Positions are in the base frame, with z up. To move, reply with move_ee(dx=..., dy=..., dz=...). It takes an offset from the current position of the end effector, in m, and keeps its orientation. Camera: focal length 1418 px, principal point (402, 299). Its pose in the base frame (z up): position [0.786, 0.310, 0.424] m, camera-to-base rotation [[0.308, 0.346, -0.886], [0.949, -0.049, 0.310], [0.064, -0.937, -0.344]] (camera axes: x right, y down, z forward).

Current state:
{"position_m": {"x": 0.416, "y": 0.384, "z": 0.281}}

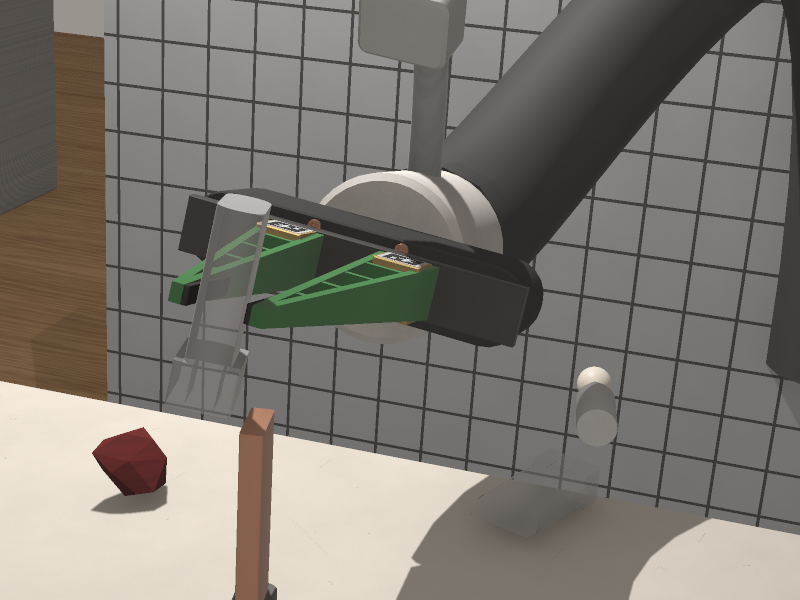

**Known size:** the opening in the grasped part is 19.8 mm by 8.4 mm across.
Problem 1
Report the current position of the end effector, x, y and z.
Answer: {"x": 0.416, "y": 0.384, "z": 0.281}
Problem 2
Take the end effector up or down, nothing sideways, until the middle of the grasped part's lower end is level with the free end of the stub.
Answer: move_ee(dx=0.000, dy=0.000, dz=-0.004)
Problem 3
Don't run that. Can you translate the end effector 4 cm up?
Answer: move_ee(dx=0.000, dy=0.000, dz=0.040)
